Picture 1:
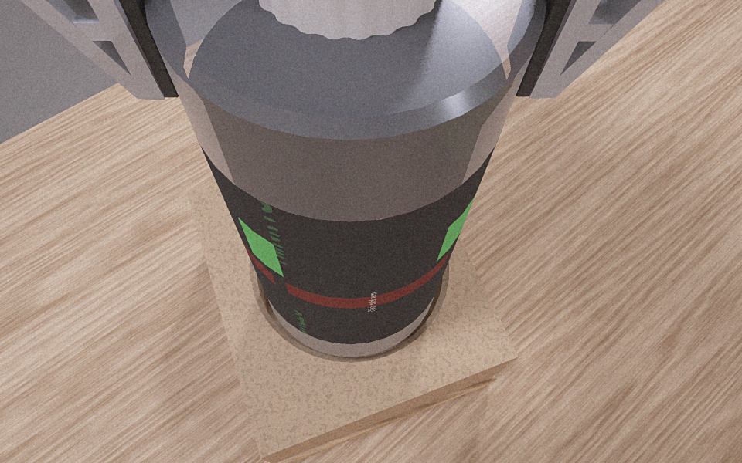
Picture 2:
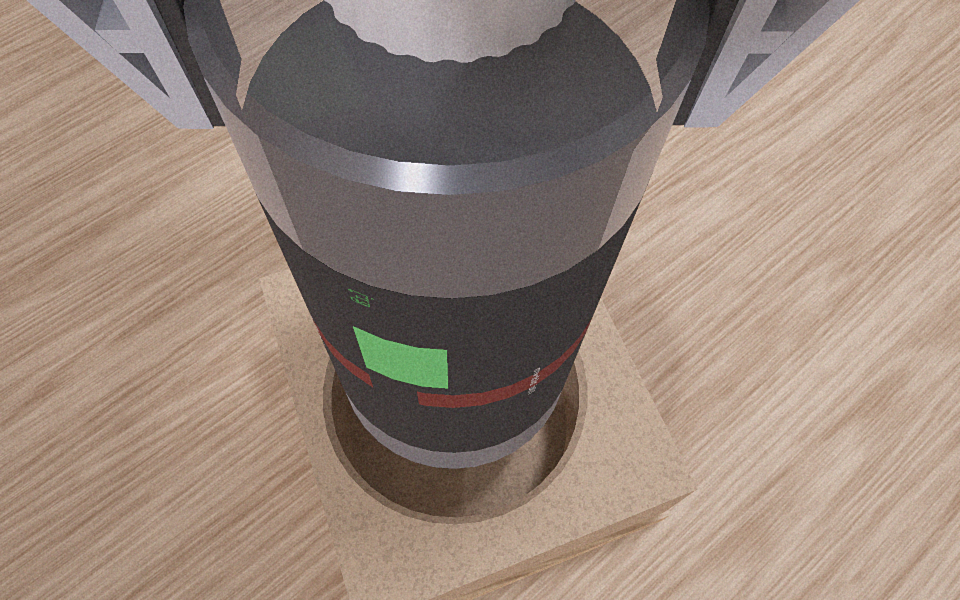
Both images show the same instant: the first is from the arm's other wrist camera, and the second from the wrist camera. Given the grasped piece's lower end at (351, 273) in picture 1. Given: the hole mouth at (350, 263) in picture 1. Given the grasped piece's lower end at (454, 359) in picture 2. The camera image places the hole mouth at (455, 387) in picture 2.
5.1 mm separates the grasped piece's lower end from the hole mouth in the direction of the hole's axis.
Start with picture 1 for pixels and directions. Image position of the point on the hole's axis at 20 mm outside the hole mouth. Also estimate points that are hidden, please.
(352, 240)

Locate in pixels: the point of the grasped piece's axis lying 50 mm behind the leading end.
(350, 206)

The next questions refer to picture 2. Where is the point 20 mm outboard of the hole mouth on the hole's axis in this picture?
(452, 361)

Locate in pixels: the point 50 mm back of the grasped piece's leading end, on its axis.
(453, 274)

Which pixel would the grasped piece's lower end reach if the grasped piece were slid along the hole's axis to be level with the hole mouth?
(455, 366)

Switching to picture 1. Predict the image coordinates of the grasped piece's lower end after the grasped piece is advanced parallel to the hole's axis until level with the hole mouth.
(350, 278)

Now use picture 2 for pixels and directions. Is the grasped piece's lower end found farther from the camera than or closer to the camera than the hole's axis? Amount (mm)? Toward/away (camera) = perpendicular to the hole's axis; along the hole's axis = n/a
Farther, 6.1 mm

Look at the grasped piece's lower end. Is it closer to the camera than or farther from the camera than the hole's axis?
Farther

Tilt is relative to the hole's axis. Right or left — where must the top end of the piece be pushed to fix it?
It must be pushed to the left.

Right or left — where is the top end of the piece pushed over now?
It is pushed over to the right.
